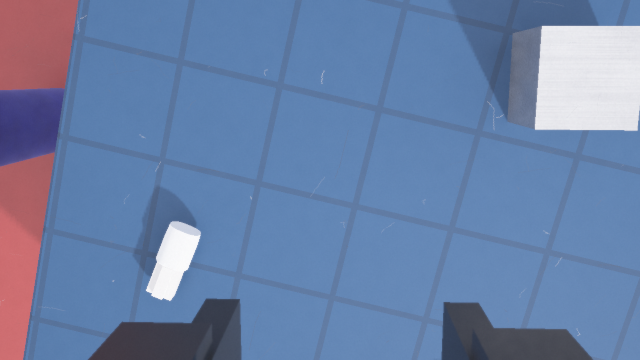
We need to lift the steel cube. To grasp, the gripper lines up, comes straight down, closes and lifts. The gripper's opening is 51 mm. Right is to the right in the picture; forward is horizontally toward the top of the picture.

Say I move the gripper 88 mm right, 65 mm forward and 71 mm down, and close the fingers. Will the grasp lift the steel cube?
No
